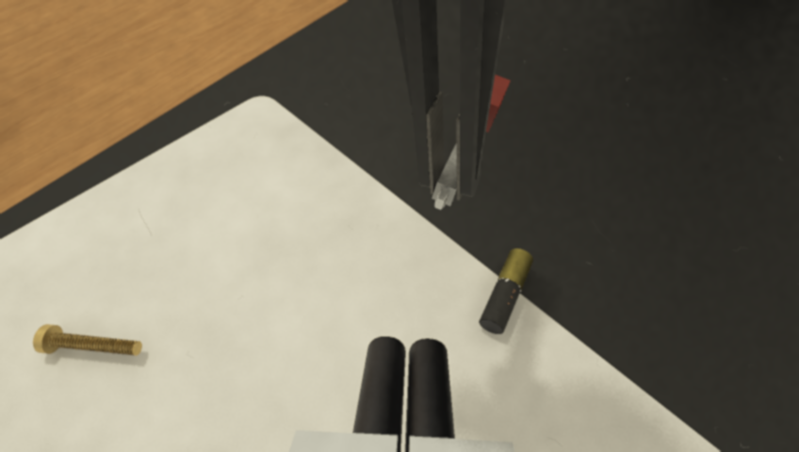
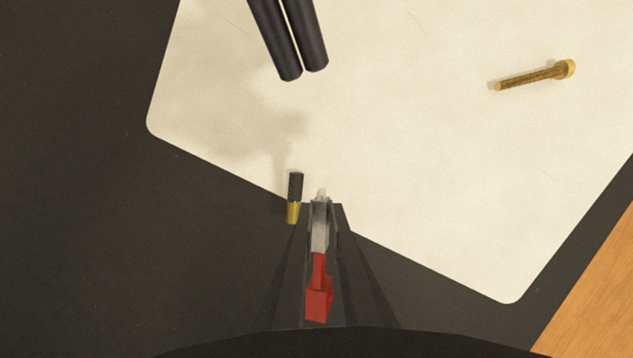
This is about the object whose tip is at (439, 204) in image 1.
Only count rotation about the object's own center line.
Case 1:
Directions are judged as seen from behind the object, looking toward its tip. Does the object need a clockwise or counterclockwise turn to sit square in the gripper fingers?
Clockwise
